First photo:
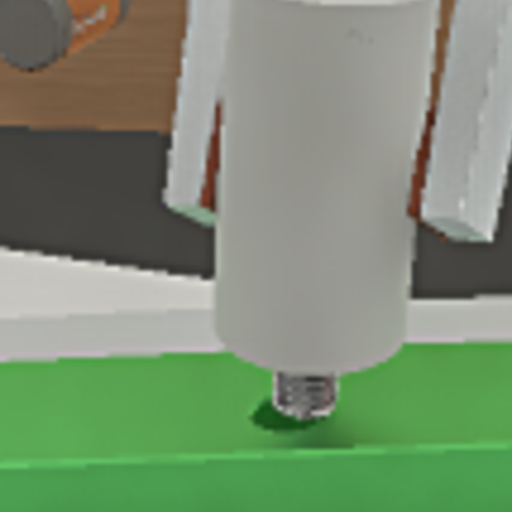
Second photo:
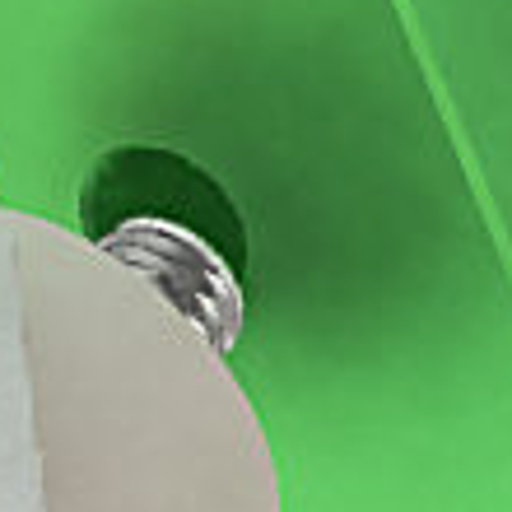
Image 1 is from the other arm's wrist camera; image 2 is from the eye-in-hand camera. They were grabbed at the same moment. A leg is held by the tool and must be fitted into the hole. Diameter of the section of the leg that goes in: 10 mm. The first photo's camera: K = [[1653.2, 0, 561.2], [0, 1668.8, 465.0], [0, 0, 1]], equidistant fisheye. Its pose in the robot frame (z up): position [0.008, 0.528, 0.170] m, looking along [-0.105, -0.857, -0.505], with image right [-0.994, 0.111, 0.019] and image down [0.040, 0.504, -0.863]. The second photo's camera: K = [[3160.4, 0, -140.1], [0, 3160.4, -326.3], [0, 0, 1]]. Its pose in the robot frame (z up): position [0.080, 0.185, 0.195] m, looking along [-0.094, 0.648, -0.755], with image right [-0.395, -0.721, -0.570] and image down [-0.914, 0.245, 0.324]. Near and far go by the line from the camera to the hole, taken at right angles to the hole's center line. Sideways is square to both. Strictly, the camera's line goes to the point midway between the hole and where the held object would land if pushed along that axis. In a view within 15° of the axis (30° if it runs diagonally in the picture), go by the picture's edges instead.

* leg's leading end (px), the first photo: (304, 402)
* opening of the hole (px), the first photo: (287, 412)
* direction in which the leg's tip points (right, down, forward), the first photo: [-0.14, 0.82, 0.55]
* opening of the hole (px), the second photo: (163, 233)
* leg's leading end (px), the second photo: (176, 281)
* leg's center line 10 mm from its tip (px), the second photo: (90, 379)
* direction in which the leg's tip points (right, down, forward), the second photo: [0.57, -0.44, 0.69]
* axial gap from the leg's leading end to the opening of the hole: 1 mm
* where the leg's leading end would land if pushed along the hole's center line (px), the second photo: (187, 271)
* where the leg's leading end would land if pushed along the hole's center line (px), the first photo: (304, 410)

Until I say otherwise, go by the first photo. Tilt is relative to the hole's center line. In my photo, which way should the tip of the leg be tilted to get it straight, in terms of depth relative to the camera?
Toward the camera

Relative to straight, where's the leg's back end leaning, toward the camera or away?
It's leaning toward the camera.

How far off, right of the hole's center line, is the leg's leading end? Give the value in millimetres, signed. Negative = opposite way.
+3

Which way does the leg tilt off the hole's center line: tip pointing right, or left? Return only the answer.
left

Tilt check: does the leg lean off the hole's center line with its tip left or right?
left
